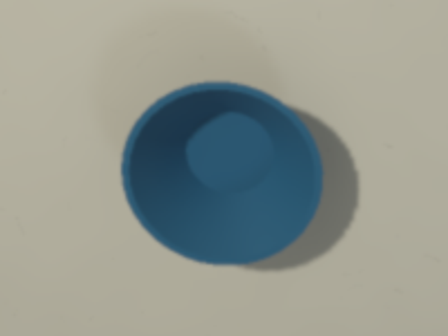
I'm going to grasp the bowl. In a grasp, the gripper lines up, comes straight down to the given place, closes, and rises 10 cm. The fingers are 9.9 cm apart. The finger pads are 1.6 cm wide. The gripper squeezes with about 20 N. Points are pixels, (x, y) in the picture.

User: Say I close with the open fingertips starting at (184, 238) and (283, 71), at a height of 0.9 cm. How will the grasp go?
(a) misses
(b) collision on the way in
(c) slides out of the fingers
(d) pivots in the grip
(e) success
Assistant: e
